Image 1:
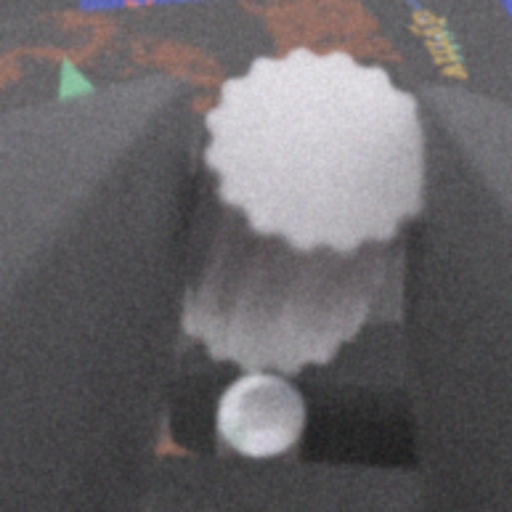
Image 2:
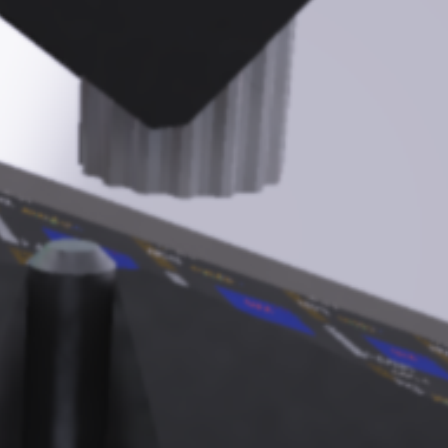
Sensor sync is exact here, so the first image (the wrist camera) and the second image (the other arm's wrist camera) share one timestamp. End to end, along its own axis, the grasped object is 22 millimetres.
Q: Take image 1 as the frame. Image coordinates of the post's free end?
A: (262, 407)
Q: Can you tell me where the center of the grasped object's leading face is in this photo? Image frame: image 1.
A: (271, 280)
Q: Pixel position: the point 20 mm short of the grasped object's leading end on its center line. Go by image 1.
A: (318, 157)
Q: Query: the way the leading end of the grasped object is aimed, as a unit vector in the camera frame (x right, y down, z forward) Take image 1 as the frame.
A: [-0.28, 0.56, 0.78]
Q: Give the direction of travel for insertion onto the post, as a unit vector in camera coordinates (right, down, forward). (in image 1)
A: [-0.17, 0.60, 0.78]
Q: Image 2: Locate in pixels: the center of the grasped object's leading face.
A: (180, 167)
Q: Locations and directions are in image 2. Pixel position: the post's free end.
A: (73, 245)
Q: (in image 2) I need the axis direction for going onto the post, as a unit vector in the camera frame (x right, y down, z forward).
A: [-0.07, 0.97, 0.22]
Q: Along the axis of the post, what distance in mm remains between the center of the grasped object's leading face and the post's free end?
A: 6.4 mm
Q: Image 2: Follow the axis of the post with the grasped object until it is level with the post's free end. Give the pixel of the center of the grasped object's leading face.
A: (175, 247)
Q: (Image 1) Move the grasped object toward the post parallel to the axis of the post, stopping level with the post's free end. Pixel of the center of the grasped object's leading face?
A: (267, 315)
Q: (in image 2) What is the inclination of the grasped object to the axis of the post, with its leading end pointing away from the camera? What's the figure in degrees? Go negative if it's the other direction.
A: 7
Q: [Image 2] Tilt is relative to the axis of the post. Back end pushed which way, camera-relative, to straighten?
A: Away from the camera.
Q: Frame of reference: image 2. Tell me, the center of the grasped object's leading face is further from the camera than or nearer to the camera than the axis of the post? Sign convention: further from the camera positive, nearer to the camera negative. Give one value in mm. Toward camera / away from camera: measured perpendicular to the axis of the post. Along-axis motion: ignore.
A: 1.3
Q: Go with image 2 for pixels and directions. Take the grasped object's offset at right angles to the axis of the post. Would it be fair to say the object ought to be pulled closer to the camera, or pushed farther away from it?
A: pulled
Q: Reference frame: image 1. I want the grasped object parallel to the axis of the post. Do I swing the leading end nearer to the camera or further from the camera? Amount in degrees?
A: nearer, 1°
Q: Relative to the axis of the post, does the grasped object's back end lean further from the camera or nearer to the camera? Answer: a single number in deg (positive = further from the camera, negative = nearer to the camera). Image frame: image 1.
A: -1
